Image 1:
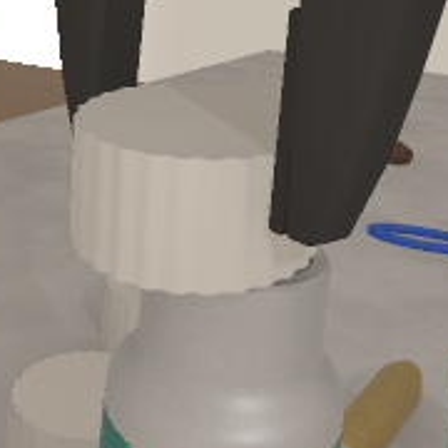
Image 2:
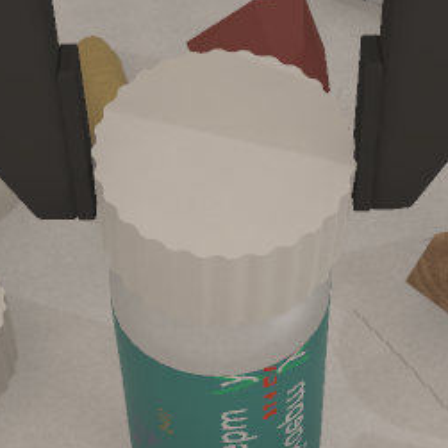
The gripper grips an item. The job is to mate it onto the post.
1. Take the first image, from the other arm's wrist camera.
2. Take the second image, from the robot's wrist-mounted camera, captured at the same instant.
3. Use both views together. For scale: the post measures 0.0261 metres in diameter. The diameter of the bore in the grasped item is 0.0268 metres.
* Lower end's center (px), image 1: (195, 229)
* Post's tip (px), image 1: (238, 248)
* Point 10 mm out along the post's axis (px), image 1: (245, 177)
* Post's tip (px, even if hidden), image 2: (217, 189)
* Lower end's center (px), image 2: (222, 219)
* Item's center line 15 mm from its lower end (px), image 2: (224, 149)
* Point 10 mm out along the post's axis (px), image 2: (215, 139)
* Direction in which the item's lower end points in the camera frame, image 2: [-0.03, 0.61, 0.79]
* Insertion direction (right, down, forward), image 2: [0.01, 0.69, 0.72]
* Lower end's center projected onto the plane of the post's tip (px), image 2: (223, 241)
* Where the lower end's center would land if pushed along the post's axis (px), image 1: (192, 263)
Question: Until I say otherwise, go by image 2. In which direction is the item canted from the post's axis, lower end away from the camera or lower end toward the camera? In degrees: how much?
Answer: Away, 6.0°
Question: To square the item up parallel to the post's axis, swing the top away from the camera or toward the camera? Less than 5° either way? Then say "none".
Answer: Away
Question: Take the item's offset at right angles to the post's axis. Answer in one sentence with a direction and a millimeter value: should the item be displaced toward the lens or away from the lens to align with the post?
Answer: It should be displaced 9.4 mm away from the lens.
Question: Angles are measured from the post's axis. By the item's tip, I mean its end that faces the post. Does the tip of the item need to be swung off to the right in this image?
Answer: Yes.
